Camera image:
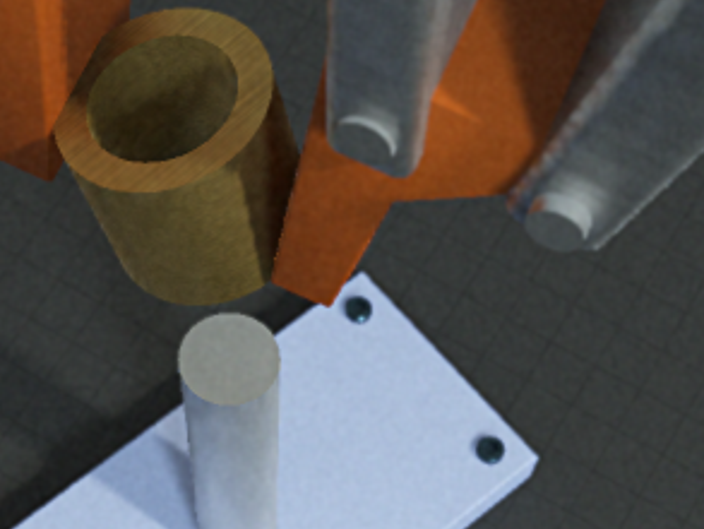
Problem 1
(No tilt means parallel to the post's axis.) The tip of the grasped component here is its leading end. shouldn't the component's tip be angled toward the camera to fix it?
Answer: no
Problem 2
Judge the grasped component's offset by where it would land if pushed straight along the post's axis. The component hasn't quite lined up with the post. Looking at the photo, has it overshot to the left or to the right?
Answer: It has overshot to the left.
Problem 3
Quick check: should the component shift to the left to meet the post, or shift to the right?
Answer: It should shift to the right.
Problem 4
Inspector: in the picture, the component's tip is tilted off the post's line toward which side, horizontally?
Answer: Right
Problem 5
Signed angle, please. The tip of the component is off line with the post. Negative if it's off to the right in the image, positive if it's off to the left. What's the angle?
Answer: -13°
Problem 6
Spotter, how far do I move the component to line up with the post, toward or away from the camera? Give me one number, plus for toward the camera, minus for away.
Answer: -2.5 mm
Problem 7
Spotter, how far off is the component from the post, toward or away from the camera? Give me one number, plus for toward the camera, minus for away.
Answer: +2.5 mm
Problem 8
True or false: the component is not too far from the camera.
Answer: True
